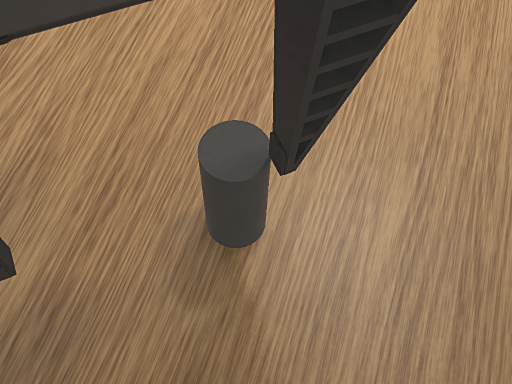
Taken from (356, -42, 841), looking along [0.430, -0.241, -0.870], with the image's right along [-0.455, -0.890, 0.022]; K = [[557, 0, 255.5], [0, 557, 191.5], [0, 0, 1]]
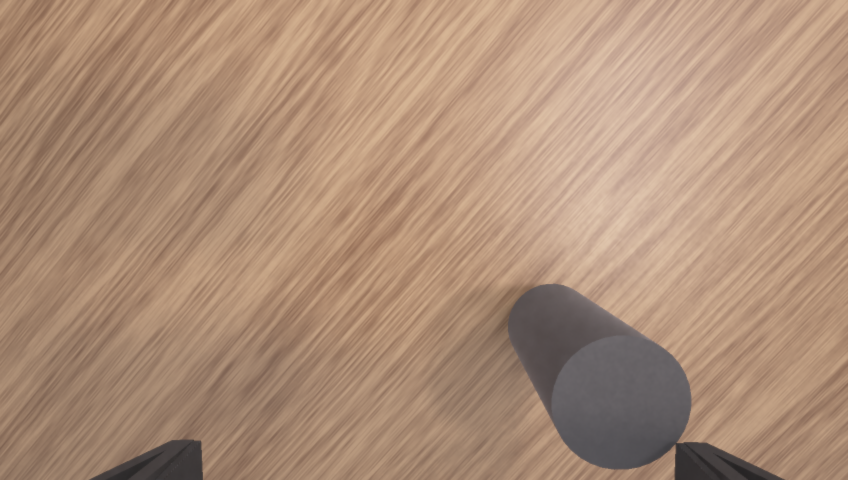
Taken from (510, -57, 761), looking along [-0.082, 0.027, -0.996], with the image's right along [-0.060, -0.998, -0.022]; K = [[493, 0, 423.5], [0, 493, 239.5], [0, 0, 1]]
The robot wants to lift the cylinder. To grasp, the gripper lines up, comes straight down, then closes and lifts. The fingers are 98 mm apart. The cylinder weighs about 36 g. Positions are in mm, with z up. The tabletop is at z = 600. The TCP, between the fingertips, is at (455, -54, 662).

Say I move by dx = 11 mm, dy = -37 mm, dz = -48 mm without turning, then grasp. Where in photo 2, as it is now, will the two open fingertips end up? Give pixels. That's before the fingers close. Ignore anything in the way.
(395, 339) and (722, 339)

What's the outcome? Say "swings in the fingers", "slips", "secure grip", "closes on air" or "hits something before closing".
secure grip

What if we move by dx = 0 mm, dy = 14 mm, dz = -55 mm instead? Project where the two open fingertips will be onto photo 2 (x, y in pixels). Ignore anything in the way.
(239, 375) and (545, 375)
